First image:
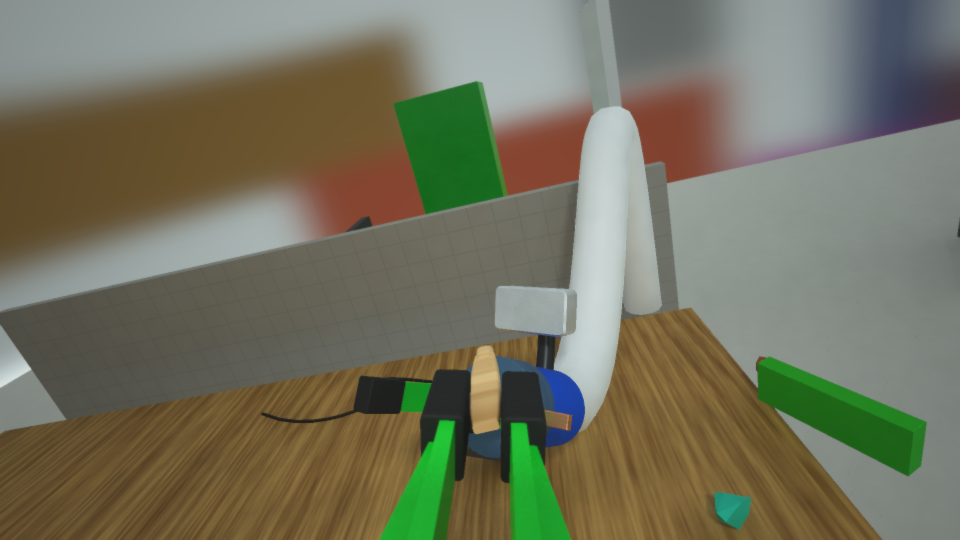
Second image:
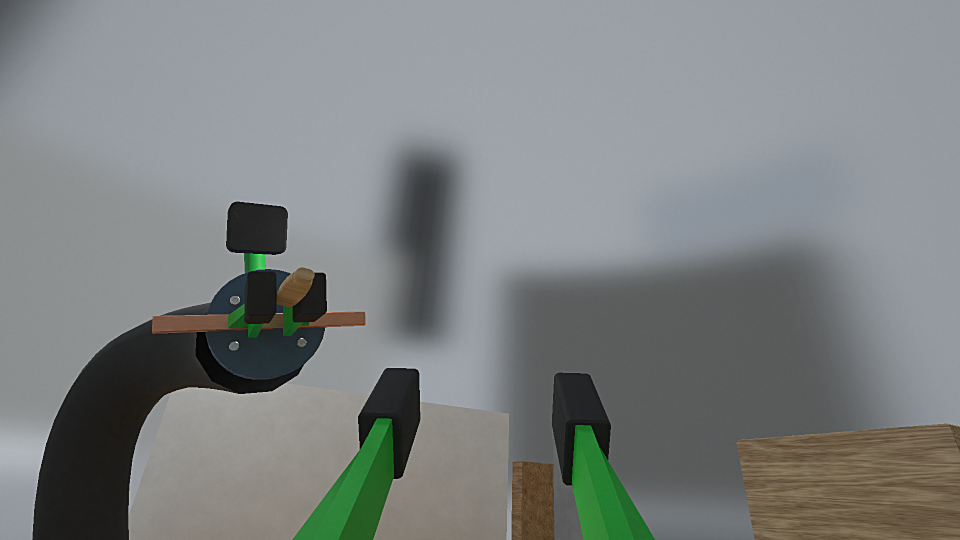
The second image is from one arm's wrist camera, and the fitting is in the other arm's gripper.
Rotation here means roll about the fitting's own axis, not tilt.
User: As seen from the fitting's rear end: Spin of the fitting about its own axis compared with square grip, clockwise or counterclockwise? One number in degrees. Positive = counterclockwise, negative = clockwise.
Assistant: 15.1

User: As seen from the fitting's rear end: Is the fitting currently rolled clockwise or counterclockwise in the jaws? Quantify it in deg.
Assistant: counterclockwise, 15.1 degrees

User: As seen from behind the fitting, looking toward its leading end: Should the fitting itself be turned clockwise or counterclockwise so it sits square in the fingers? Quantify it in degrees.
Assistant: clockwise, 15.1 degrees
